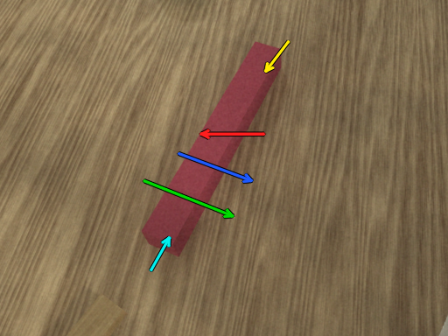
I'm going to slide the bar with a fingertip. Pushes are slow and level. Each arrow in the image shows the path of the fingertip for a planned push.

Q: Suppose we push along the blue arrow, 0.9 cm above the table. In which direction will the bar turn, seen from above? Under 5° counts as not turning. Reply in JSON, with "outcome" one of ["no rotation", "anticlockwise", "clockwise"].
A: {"outcome": "anticlockwise"}
